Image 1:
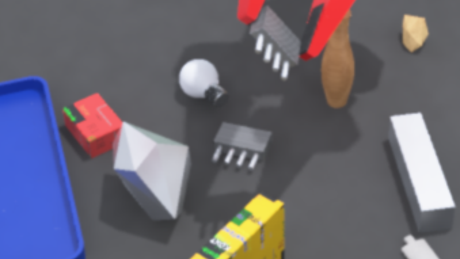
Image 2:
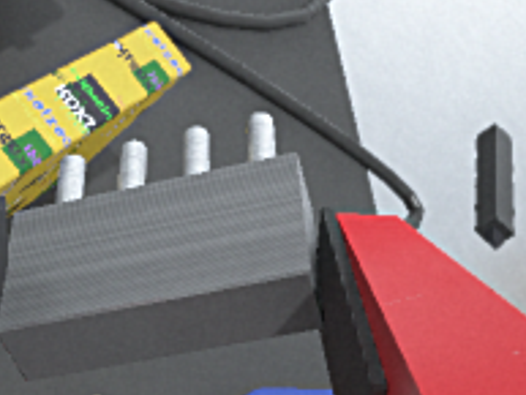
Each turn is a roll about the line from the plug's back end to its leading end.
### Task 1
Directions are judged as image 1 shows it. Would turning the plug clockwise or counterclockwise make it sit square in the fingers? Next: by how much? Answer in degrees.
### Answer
Counterclockwise, 17.9°
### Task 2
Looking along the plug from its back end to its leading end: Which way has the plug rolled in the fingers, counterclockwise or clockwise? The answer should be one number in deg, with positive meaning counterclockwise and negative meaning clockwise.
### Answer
17.9
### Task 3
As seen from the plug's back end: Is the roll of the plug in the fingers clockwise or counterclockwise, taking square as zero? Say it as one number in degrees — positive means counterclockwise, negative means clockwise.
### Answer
17.9
